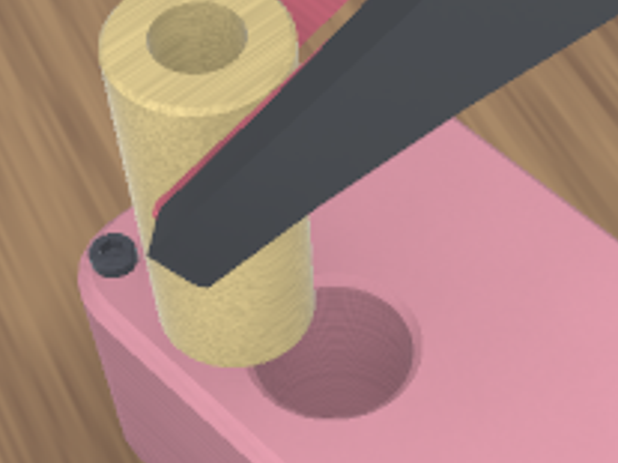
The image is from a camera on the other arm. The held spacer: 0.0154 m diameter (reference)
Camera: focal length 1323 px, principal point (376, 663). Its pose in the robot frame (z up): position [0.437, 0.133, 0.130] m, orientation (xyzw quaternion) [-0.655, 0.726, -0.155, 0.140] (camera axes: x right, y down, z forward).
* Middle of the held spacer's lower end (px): (236, 303)
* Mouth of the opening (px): (332, 344)
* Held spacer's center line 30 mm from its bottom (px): (198, 48)
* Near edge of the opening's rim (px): (340, 411)
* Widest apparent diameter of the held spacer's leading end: 157 px
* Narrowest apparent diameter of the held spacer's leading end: 124 px
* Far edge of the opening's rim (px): (324, 280)
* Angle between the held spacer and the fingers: 40°
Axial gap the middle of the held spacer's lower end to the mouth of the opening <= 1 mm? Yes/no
Yes
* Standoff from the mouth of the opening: 0.2 mm
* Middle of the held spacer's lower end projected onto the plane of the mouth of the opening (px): (236, 304)
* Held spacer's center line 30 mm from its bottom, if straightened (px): (198, 49)
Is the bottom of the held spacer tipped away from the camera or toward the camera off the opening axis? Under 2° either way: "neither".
neither
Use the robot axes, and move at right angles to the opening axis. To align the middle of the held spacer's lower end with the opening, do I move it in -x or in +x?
-x
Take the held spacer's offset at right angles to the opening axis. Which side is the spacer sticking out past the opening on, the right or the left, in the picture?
left
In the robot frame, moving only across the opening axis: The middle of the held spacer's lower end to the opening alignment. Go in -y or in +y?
-y
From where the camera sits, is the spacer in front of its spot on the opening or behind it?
behind
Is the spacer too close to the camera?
No.
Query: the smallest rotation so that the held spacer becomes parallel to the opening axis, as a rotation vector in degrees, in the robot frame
[0, 0, 0]
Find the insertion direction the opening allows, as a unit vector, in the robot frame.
[0.00, 0.00, -1.00]
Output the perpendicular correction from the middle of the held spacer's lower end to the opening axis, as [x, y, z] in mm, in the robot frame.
[-5.8, -8.9, 0.0]
